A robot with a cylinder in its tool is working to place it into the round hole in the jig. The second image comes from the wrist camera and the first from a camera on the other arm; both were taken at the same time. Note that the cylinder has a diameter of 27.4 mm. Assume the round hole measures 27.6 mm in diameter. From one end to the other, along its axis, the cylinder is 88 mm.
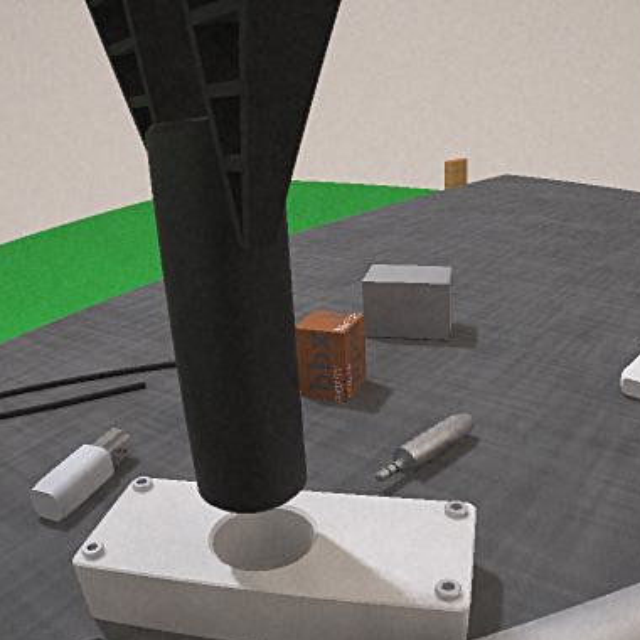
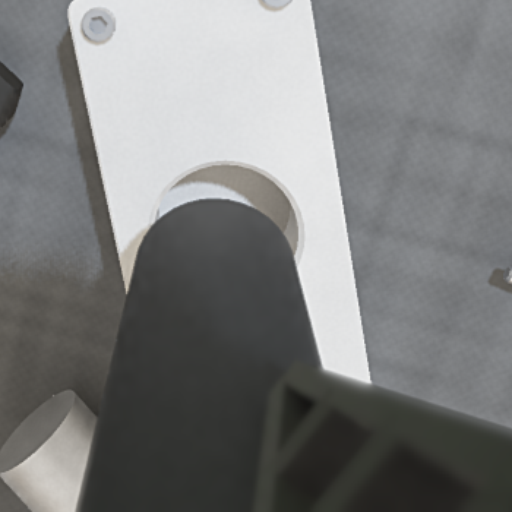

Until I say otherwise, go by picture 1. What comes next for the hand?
Shift the cylinder 0.8 mm to the right and 2.0 mm away from the viewer. Then guide it straight in.
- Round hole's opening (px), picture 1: (263, 534)
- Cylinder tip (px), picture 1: (252, 485)
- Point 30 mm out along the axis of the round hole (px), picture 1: (250, 436)
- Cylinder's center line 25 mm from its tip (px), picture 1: (241, 394)
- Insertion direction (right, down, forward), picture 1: [0.05, 0.86, 0.51]
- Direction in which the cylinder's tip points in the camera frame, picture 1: [0.05, 0.86, 0.51]
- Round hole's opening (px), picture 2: (225, 236)
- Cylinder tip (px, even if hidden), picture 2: (214, 272)
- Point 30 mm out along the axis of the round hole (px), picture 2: (228, 301)
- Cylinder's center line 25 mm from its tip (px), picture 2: (215, 339)
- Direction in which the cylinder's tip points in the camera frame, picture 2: [0.09, -0.21, 0.97]
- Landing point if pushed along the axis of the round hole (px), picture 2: (214, 237)
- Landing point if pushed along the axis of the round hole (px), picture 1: (260, 539)
